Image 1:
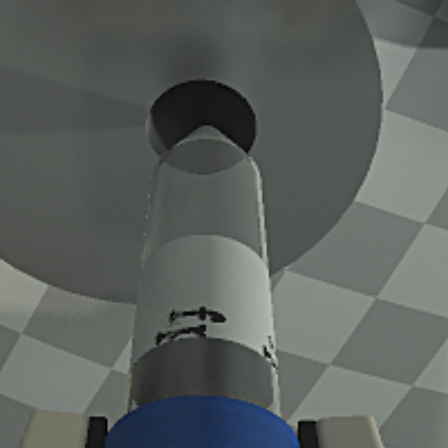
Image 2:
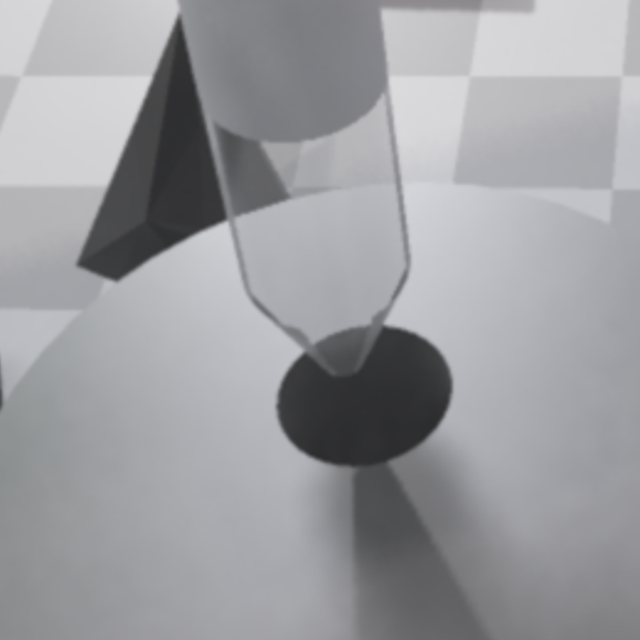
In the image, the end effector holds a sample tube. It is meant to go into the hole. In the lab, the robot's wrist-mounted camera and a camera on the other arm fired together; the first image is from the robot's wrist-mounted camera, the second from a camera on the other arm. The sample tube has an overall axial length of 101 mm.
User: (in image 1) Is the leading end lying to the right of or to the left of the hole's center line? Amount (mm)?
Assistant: 1.1 mm right
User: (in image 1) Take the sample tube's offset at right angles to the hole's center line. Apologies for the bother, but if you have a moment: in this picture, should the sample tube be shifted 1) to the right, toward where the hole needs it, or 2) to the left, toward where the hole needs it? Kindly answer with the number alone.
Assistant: 2
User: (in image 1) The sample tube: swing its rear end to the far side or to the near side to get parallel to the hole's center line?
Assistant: Near side
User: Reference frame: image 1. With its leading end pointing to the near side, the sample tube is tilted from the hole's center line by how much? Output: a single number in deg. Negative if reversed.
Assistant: 4
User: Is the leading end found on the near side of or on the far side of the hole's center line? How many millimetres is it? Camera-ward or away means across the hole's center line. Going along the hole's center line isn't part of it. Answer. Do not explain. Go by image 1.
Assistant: 1.5 mm to the near side
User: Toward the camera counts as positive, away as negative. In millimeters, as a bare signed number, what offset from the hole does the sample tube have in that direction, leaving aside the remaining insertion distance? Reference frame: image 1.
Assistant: 1.5
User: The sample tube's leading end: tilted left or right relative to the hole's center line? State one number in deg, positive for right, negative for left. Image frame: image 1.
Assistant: 0
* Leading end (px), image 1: x=206, y=135
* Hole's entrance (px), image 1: x=201, y=128
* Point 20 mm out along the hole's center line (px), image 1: x=200, y=171
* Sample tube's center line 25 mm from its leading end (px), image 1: x=205, y=201
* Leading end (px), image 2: x=343, y=360
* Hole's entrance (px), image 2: x=364, y=393
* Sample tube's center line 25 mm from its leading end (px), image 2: x=320, y=231
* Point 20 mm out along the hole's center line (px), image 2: x=338, y=298
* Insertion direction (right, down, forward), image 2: [0.04, 0.65, 0.76]
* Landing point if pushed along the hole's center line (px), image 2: x=351, y=391
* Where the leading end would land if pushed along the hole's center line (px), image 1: x=206, y=122
